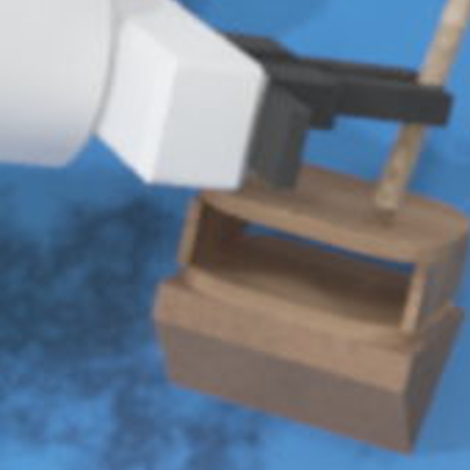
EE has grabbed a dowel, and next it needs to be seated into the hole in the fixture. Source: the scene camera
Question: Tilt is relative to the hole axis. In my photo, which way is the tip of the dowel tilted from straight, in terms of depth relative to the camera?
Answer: Toward the camera
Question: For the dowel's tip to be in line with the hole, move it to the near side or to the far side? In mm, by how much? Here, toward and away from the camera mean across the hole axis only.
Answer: Can't tell exactly from this view: somewhere between 14.0 mm to the near side and 2.0 mm to the near side. I'd look again from closer, or from another side.
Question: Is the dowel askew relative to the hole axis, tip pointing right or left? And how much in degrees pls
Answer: 8 degrees left
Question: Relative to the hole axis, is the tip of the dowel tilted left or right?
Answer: left
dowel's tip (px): (382, 211)
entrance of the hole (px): (380, 222)
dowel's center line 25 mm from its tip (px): (416, 121)
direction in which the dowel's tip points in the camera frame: [-0.35, 0.92, -0.16]
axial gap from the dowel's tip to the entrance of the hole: 1.9 mm
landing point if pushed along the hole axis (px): (380, 217)
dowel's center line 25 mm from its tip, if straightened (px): (403, 120)
